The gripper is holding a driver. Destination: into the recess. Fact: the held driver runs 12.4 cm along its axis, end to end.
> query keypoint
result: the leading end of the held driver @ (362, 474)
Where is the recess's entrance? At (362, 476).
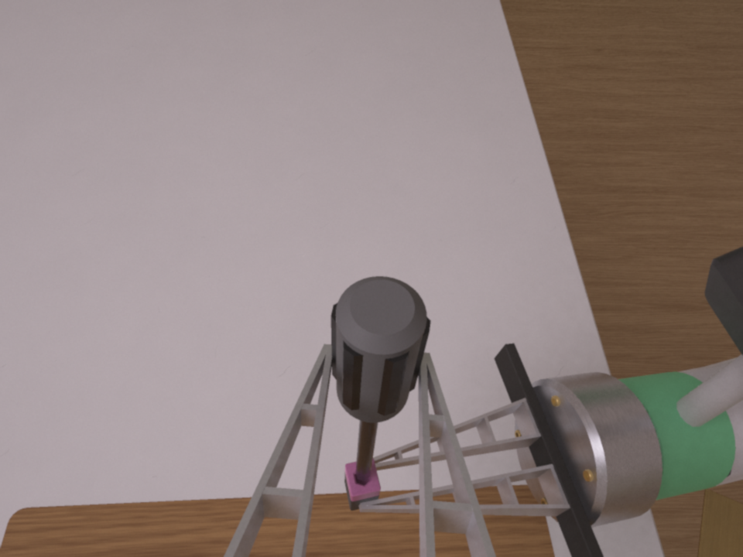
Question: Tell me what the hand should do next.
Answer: It's lined up and straight, so push it straight in.
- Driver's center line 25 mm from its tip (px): (365, 453)
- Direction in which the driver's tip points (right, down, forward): [-0.05, 0.57, 0.82]
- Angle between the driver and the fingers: 72 degrees
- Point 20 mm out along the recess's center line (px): (364, 460)
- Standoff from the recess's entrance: 2.0 mm
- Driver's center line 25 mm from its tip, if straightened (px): (365, 453)
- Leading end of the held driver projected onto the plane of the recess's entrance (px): (362, 475)
